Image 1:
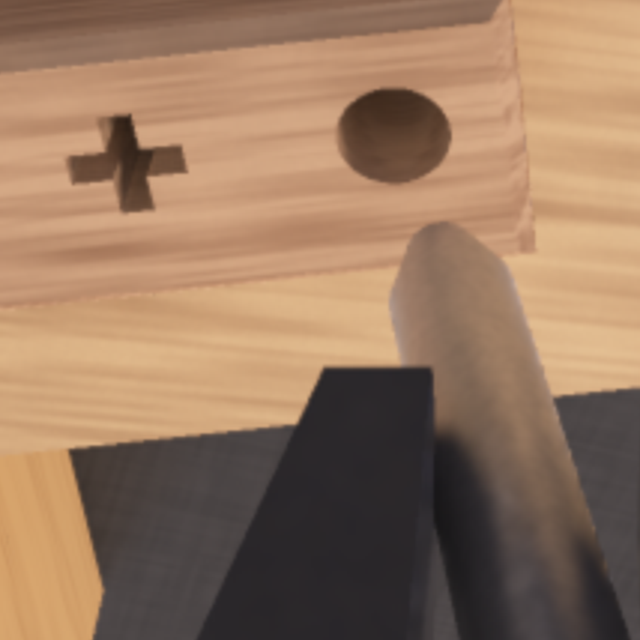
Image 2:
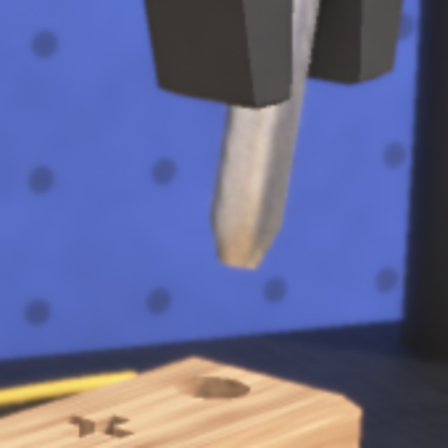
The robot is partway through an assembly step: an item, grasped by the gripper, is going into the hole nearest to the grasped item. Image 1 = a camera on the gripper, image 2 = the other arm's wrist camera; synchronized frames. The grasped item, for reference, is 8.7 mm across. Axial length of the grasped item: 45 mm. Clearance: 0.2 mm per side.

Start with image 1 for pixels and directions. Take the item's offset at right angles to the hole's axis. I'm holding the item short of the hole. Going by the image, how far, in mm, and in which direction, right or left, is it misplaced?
3.6 mm, right

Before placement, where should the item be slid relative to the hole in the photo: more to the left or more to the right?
It should be slid more to the left.

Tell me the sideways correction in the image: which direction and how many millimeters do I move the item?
Left, 3.6 mm

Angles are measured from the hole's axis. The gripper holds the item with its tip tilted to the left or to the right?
The tip is tilted to the left.

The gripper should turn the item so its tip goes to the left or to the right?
So the tip goes to the right.
